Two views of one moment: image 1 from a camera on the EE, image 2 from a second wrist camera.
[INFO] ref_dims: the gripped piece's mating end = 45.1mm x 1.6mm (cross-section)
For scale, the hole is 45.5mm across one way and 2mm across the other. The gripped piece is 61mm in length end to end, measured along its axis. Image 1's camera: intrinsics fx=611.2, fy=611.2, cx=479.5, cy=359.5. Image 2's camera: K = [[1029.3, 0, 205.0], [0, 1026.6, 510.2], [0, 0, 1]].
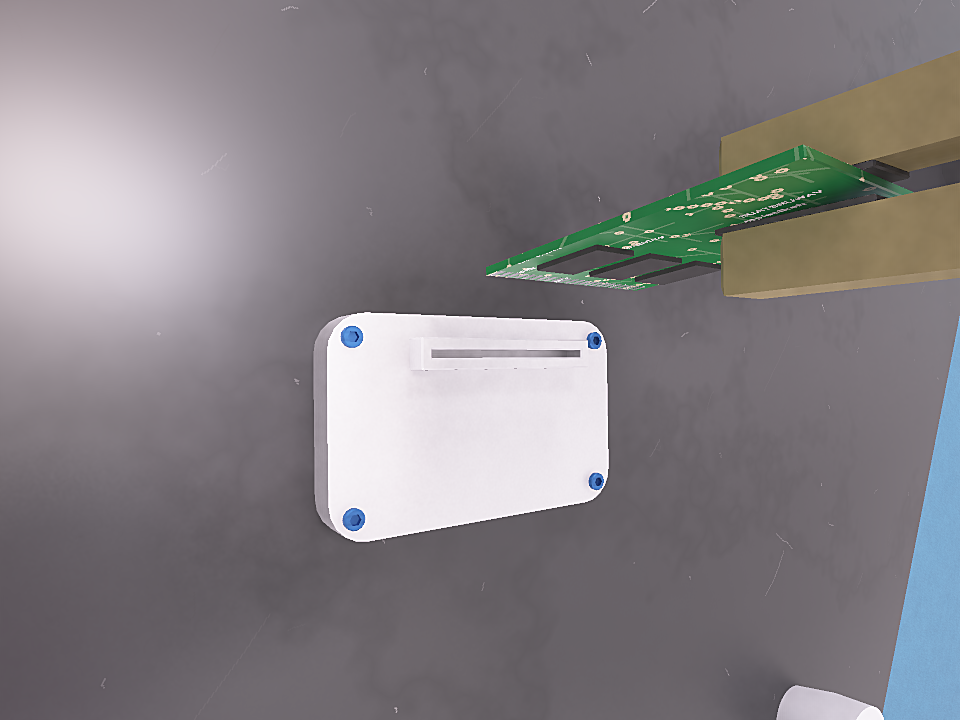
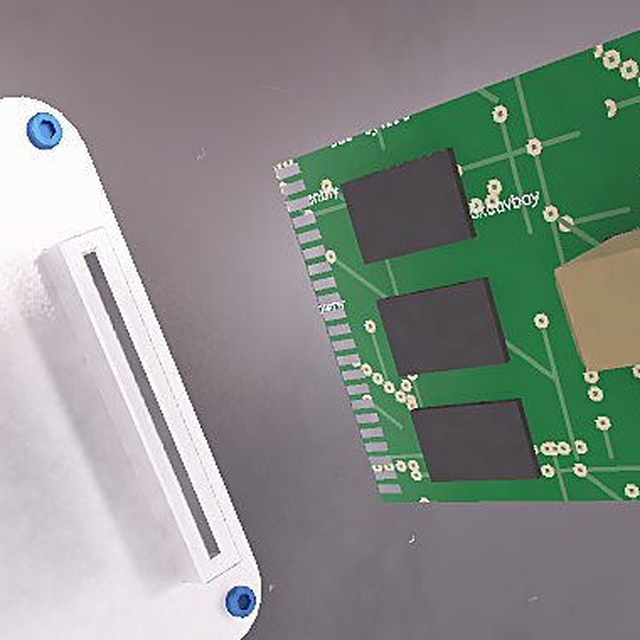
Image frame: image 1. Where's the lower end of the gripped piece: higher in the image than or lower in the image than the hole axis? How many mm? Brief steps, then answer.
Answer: Leading end at (568, 280), hole at (513, 353)
Gap along the axis ≈ 21.6 mm
Pushed straight in, it lands at (509, 291)
Its miss has a component of 62.5 px toward the top of the picture
Scale that way ≈ 4.05 px/mm
Offset = 62.5 / 4.05 = 15.4 mm
Final answer: higher, 15.4 mm

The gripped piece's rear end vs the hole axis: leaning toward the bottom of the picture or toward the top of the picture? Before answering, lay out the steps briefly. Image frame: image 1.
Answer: Leading end at (568, 280)
50 mm back along its center line: (801, 209)
If it were straight, that would be at (793, 238)
The difference has a component of 30.0 px toward the top of the picture
At about 6.69 px/mm, that's 30.0 / 6.69 = 4.5 mm
Its rear end leans asin(4.5 / 50) = 5° that way, so its leading end points toward the bottom of the picture
Final answer: up

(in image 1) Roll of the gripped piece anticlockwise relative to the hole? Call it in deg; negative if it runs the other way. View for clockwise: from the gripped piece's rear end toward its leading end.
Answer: 0

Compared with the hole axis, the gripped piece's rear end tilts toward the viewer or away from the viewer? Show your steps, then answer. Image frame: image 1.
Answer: If it were straight, the gripped piece would be seen about 42° from end-on
It's seen about 47° from end-on
Its rear end leans 47 - 42 = 5° away from the viewer, so its leading end points toward the viewer
Final answer: away

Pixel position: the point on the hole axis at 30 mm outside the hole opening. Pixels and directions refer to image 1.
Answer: (600, 350)

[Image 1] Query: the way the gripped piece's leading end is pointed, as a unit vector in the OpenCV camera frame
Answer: [-0.59, 0.11, 0.80]

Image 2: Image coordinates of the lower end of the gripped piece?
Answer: (333, 340)

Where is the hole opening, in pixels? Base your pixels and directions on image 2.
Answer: (156, 410)

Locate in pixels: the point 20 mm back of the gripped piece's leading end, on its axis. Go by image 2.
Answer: (464, 318)

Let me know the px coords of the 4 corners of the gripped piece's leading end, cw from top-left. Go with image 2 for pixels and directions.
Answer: (273, 169), (282, 166), (387, 494), (380, 500)

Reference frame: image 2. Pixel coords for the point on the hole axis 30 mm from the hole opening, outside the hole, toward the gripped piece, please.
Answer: (291, 386)

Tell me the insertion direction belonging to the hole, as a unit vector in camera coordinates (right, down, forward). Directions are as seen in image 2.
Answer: [-0.55, 0.01, 0.84]

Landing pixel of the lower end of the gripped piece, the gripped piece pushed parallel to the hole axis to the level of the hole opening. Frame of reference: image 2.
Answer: (236, 362)
